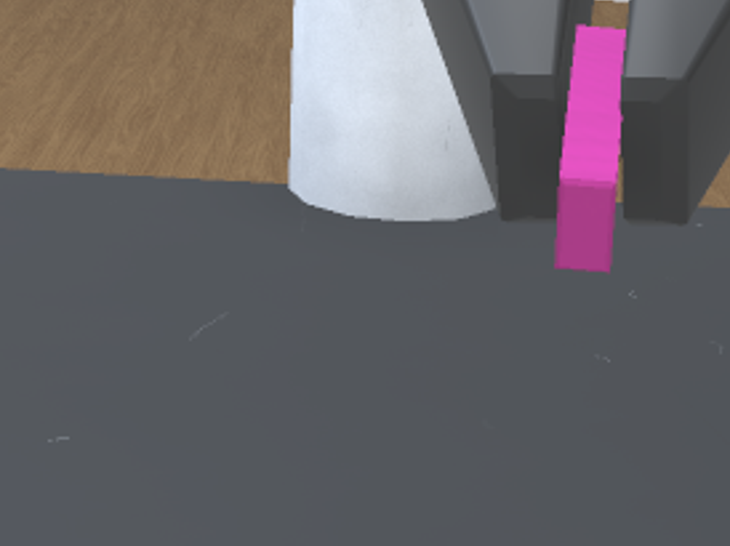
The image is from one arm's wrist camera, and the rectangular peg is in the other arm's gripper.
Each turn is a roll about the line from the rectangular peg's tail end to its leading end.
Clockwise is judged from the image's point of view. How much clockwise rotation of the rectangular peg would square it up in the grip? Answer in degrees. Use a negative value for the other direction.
-5
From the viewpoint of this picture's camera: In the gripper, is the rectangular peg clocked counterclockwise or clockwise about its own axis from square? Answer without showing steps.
clockwise
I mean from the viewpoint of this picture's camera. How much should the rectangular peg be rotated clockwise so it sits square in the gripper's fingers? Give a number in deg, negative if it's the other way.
-5
